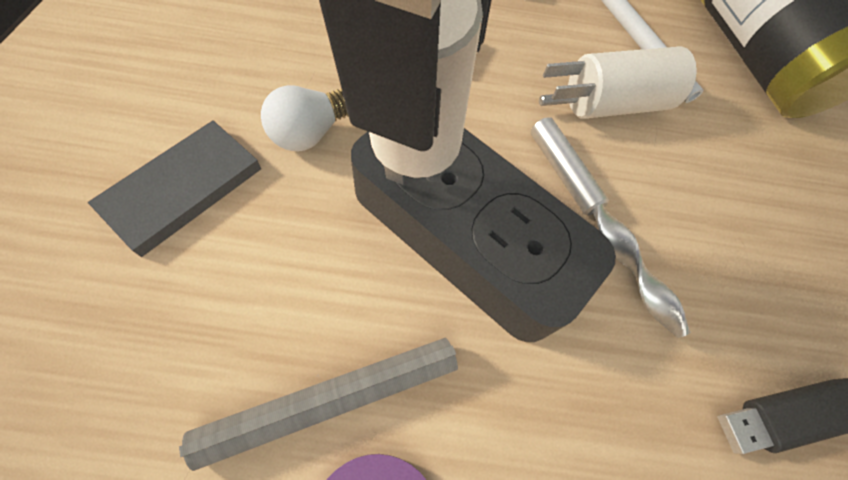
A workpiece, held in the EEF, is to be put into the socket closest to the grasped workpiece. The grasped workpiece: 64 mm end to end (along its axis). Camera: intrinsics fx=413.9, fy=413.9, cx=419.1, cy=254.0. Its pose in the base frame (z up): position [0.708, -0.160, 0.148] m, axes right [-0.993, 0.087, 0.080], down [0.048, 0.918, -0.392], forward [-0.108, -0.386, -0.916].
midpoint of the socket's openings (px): (436, 168)
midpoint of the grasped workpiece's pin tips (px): (416, 170)
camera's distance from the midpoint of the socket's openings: 15.2 cm
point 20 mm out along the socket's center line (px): (444, 131)
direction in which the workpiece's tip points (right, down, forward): [0.00, 0.32, 0.95]
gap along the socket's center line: 4 mm
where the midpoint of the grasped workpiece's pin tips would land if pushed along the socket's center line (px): (415, 177)
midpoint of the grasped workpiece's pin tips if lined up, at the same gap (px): (438, 161)
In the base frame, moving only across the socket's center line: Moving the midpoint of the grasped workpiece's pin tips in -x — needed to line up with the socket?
yes
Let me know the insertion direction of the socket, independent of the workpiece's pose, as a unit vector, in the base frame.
[0.00, 0.00, -1.00]
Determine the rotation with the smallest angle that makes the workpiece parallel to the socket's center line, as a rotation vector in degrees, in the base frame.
[4, -5, 0]
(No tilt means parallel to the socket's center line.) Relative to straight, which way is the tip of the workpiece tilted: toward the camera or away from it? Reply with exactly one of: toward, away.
away
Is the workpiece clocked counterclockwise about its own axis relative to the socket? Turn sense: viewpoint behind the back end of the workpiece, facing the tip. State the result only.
yes
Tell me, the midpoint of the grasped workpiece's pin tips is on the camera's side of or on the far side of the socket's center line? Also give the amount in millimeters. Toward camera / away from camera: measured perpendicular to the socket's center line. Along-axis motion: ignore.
5 mm to the camera's side
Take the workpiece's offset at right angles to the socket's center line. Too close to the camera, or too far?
Too close.
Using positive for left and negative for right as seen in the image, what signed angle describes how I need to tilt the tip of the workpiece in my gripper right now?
4°
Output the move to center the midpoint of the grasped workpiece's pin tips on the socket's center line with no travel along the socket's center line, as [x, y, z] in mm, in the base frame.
[-7.9, -3.6, 0.0]
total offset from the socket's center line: 9 mm
